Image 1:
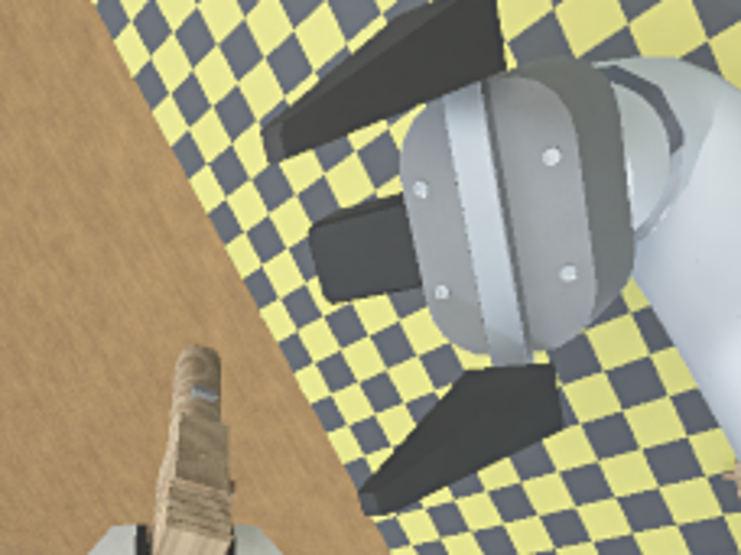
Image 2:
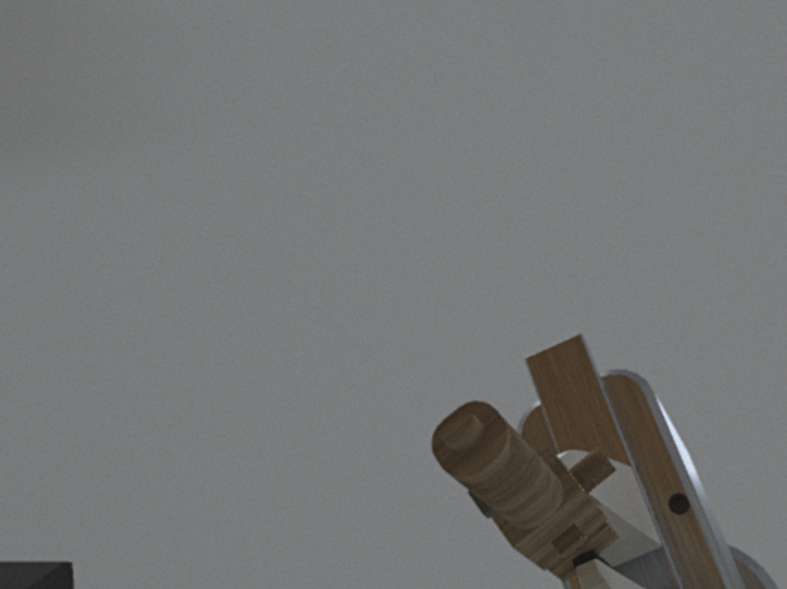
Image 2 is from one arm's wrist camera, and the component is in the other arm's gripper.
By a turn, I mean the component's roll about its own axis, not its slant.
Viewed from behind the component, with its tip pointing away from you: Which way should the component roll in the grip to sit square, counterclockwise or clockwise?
counterclockwise

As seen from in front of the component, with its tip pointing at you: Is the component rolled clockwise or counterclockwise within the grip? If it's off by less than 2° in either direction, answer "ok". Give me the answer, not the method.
counterclockwise

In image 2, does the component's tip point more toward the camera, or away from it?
toward

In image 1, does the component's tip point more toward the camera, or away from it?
away

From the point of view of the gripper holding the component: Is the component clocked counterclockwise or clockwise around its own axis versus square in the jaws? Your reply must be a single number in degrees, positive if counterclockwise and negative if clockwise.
-17
